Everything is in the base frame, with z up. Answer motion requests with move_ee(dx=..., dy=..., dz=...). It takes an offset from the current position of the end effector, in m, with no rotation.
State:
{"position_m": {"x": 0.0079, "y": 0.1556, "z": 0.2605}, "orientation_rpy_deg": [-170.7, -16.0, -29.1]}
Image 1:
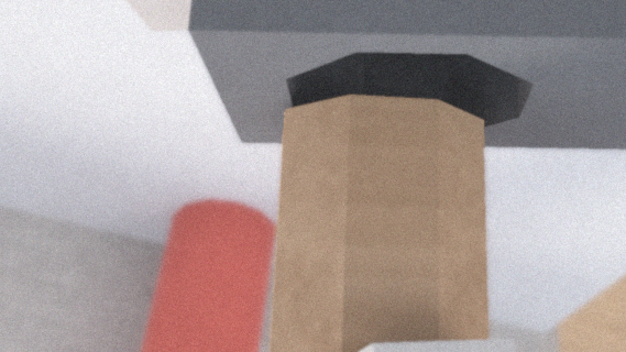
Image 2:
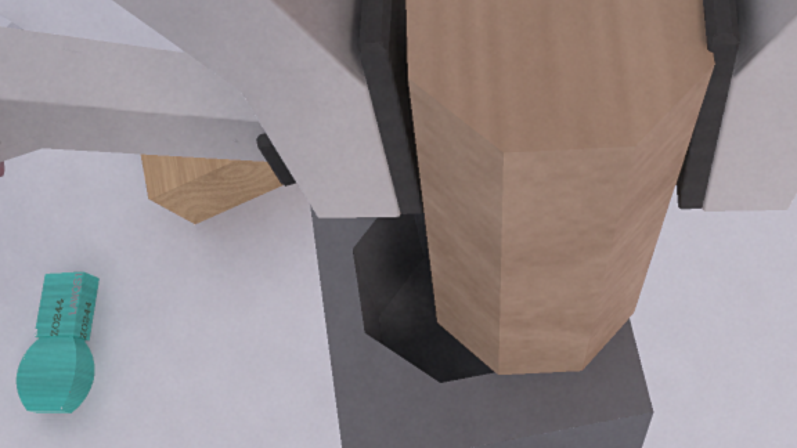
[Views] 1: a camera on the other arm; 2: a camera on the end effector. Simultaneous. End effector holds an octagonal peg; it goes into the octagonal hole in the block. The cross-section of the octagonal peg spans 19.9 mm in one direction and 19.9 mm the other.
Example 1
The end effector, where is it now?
{"x": 0.0079, "y": 0.1556, "z": 0.2605}
